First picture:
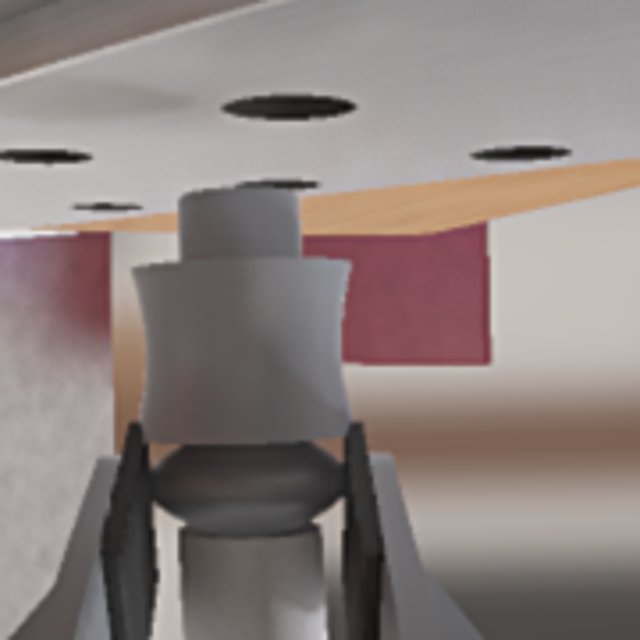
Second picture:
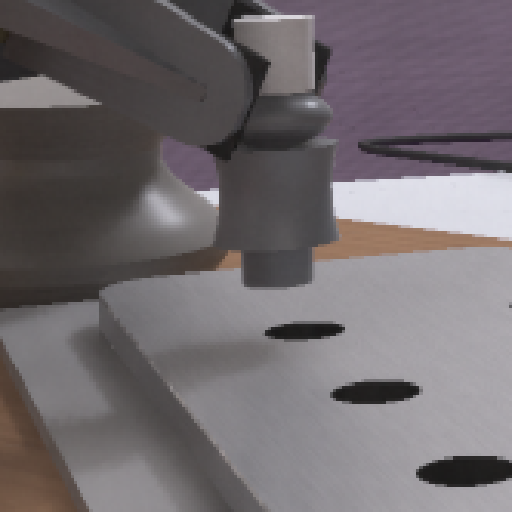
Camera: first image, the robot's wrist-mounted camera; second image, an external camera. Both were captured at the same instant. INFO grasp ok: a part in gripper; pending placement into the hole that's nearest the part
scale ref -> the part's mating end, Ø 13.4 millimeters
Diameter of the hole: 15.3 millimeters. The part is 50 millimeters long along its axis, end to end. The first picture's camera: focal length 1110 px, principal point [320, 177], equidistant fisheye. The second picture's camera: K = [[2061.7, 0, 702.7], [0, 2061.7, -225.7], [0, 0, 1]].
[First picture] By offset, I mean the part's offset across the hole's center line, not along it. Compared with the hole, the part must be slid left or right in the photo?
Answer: Right

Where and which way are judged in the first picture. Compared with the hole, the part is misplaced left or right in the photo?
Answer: Left

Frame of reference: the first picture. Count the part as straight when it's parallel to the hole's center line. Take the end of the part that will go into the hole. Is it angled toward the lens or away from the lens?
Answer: Away from the lens

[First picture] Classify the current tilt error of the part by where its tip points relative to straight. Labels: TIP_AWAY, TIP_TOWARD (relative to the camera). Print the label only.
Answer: TIP_AWAY

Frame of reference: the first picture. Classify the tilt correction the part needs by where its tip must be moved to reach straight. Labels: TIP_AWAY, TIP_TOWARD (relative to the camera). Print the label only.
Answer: TIP_TOWARD

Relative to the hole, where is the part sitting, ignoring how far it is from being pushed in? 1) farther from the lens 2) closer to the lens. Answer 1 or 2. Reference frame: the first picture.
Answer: 2
